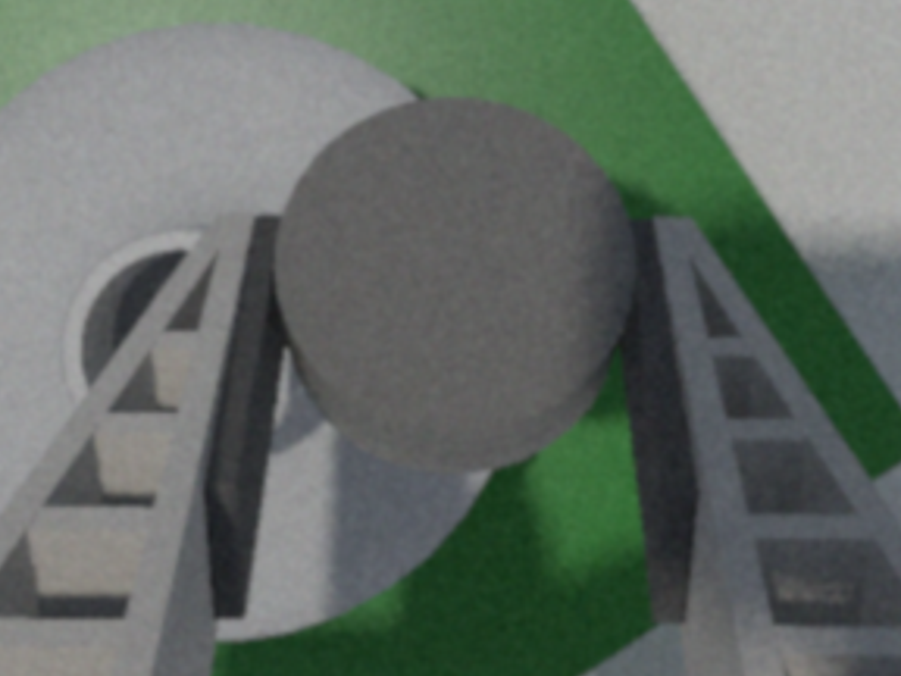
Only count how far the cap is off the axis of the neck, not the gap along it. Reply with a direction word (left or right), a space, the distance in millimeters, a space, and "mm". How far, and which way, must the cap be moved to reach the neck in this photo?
left 28.3 mm
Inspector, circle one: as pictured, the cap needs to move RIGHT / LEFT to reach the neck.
Left
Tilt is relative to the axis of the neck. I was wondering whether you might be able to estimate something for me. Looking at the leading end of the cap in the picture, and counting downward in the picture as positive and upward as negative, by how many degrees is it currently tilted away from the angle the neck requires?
+24°
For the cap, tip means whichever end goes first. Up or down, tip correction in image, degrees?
Up 24°
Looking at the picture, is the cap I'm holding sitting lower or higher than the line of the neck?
higher
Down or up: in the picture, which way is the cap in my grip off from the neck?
up
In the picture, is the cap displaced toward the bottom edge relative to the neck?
No
